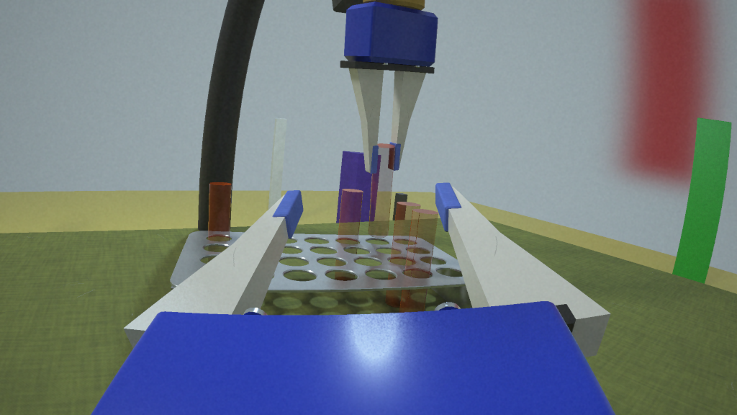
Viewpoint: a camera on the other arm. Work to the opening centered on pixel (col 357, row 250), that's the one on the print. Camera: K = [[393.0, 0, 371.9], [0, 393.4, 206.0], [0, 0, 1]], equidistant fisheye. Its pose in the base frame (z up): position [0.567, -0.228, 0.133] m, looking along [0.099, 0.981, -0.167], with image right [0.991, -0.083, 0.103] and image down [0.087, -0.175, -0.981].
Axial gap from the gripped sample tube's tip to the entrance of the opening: 6.2 mm
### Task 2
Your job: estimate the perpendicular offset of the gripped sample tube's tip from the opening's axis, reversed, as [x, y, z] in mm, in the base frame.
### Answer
[-21.5, -38.7, 0.0]
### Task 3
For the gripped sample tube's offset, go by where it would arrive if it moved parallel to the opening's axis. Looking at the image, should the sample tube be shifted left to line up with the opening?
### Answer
Yes
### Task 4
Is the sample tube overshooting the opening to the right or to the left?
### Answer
right
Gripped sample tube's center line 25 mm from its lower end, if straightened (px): (381, 208)
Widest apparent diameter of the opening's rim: 26 px
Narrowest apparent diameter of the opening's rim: 7 px
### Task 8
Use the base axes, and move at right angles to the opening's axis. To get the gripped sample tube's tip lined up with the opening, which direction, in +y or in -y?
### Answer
-y
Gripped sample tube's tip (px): (378, 234)
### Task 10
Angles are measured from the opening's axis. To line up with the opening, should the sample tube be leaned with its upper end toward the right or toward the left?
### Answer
Its upper end should be leaned toward the right.
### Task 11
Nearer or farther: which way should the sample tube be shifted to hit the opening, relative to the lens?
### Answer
Nearer
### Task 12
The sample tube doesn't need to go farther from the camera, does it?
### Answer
No, it doesn't.
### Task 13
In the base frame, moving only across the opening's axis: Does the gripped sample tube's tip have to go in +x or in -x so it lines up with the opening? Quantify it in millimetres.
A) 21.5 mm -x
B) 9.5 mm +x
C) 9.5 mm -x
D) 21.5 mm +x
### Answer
A
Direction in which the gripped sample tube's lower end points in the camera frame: [-0.06, 0.93, 0.35]
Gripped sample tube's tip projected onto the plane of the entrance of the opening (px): (377, 240)
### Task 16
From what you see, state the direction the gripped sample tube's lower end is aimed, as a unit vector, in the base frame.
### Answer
[0.06, 0.18, -0.98]
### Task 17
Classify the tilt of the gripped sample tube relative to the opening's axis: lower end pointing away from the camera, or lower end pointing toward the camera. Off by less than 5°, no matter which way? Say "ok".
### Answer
Away
